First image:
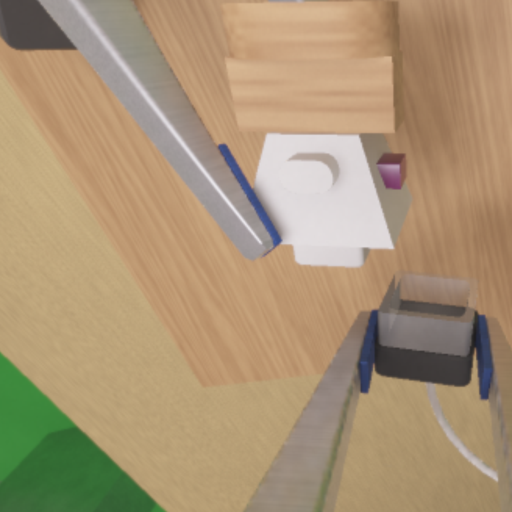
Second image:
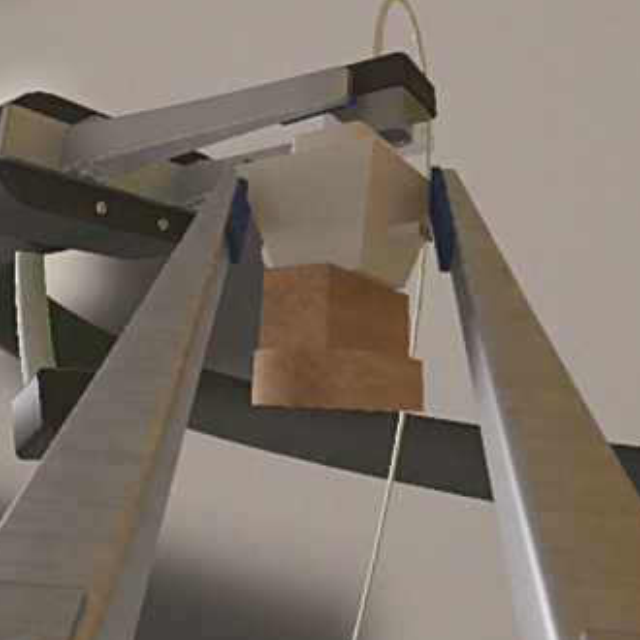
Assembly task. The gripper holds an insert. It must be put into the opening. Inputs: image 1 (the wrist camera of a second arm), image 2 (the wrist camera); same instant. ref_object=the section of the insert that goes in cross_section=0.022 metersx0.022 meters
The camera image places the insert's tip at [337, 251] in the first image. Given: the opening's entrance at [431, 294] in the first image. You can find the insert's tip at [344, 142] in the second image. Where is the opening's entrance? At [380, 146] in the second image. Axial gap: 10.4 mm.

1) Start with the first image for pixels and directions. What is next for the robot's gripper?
Swing the insert's back end 3° to the right, pivoting on its tip. Roll it 3° clockwise, as seen from its back end. Move the insert 30.2 mm to the right and 9.9 mm toward the viewer. Then guide it straight in.
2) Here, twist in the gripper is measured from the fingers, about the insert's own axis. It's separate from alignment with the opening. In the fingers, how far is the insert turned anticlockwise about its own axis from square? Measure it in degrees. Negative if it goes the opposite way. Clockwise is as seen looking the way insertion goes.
30
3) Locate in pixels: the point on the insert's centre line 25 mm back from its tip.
[329, 174]
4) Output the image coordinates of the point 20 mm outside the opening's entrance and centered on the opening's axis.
[434, 236]
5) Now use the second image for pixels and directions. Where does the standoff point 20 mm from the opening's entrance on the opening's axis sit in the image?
[382, 204]
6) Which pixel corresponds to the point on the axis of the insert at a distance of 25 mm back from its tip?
[343, 229]
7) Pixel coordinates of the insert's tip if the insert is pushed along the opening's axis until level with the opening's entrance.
[344, 108]
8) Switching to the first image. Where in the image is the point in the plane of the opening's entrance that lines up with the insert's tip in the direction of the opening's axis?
[339, 279]
